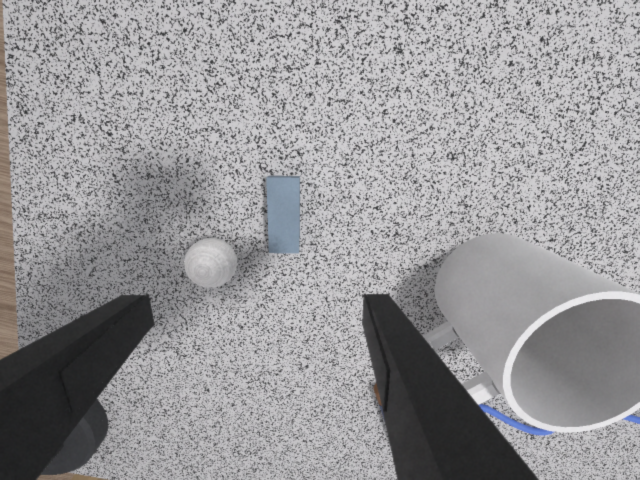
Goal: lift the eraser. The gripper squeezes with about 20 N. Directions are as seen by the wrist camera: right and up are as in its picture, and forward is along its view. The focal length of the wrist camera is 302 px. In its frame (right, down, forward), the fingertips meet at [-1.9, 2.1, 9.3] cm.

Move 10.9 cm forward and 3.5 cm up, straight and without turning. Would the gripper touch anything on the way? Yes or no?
No

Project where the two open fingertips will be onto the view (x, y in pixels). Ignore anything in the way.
[242, 219] and [338, 219]

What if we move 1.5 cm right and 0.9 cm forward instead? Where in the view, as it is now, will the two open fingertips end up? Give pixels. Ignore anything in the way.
[211, 303] and [403, 302]

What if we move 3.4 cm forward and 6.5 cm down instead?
[196, 444] and [351, 444]
